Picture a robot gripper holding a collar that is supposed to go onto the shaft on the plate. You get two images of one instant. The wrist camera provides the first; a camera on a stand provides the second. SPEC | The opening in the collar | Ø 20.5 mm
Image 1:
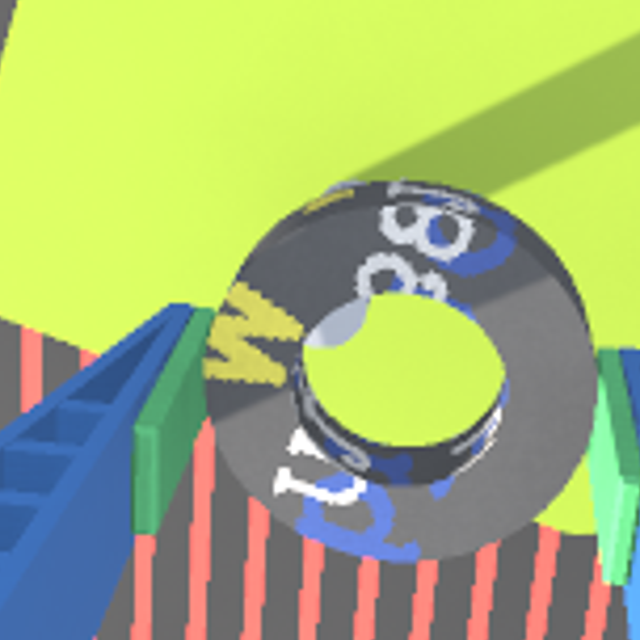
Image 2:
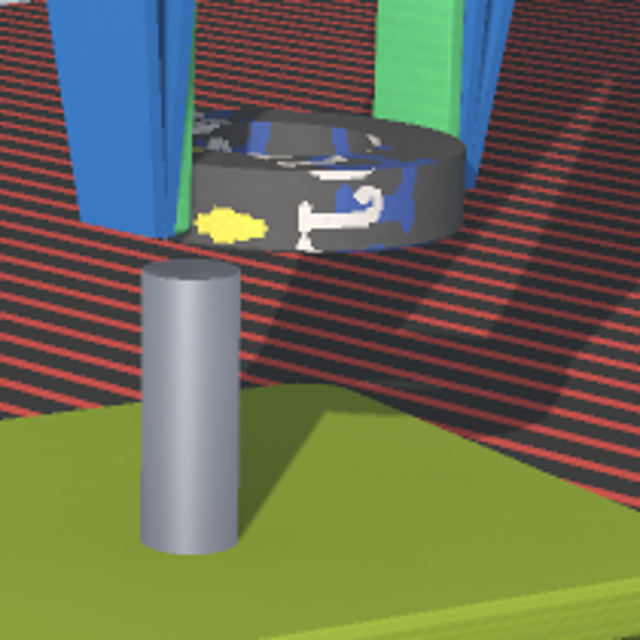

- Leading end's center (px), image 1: [404, 356]
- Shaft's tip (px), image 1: [319, 305]
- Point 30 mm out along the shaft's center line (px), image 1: [263, 447]
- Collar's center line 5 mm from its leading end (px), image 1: [401, 378]
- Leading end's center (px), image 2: [276, 217]
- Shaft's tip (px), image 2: [191, 269]
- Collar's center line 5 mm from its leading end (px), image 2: [277, 168]
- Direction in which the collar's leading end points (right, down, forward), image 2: [-0.03, 1.00, 0.09]
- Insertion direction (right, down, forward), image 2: [0.00, 0.99, 0.11]
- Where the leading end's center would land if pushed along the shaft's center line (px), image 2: [275, 259]
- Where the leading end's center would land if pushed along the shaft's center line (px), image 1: [408, 338]
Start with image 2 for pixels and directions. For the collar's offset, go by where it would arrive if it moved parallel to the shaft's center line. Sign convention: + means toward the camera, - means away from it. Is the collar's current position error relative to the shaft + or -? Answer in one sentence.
The error is -.
